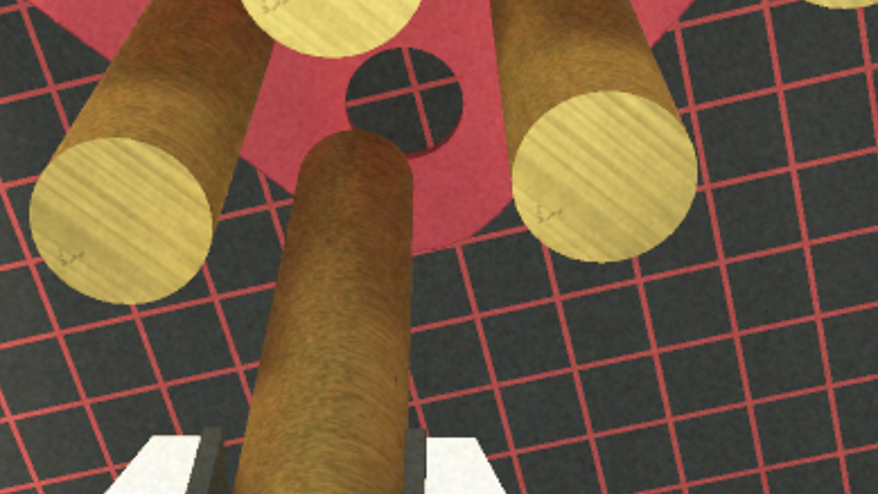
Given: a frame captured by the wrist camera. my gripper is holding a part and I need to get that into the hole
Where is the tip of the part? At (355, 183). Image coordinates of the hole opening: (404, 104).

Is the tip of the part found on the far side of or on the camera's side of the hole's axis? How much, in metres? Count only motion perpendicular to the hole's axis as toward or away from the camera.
far side, 0.0070 m
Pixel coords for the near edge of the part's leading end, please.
(360, 130)
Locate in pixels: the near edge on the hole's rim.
(409, 47)
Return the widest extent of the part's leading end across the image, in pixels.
116 px
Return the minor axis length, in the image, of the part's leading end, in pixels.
106 px
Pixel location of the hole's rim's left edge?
(345, 98)
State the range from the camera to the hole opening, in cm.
18.8 cm
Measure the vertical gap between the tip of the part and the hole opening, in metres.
0.0102 m
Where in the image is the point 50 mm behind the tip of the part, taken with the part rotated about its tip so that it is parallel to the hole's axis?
(329, 400)
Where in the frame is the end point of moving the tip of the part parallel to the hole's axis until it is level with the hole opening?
(359, 152)
